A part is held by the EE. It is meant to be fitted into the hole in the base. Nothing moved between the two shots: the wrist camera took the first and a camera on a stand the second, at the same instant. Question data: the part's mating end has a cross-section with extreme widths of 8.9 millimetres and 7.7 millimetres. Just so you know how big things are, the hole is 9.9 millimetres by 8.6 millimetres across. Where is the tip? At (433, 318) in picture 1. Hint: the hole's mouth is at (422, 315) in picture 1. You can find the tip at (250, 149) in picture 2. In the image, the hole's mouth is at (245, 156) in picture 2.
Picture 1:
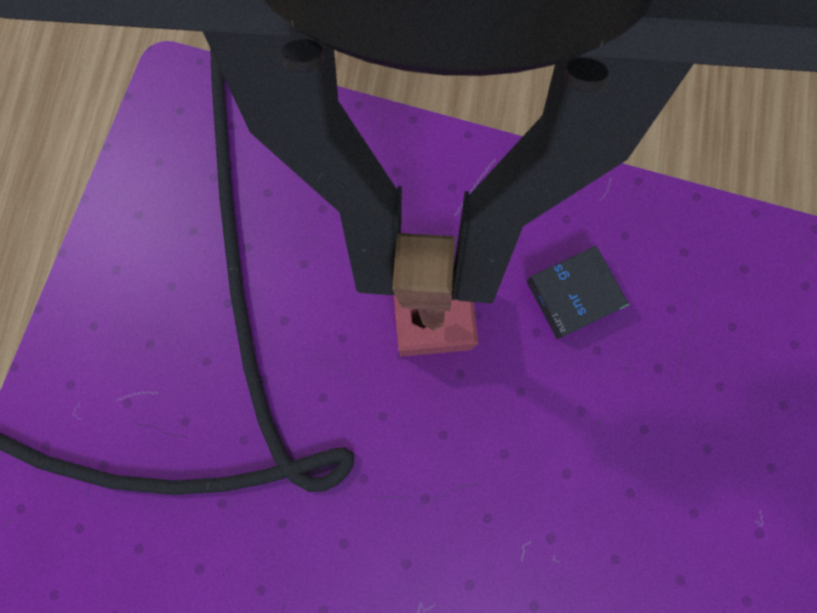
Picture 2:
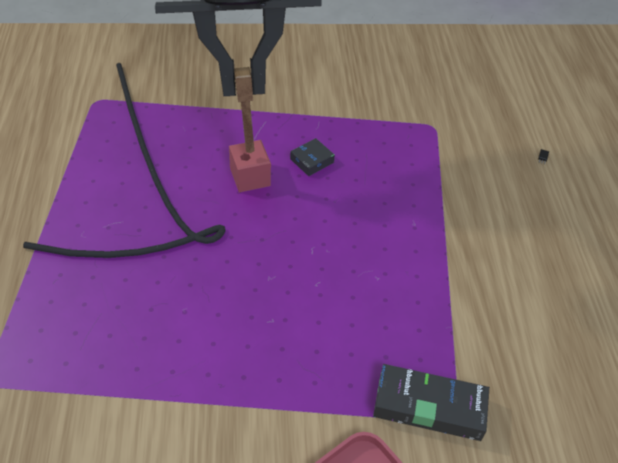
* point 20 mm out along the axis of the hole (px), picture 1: (423, 307)
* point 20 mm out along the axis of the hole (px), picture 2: (245, 140)
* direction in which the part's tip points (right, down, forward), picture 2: [0.01, 0.63, 0.78]
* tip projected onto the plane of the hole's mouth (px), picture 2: (250, 158)
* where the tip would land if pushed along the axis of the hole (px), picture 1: (432, 322)

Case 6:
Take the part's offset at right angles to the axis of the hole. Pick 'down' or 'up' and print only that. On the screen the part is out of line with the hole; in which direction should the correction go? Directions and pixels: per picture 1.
up

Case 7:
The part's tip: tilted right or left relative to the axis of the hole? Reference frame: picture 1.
right

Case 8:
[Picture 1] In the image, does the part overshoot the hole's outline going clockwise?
Yes.

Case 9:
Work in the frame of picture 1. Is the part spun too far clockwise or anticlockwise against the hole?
clockwise
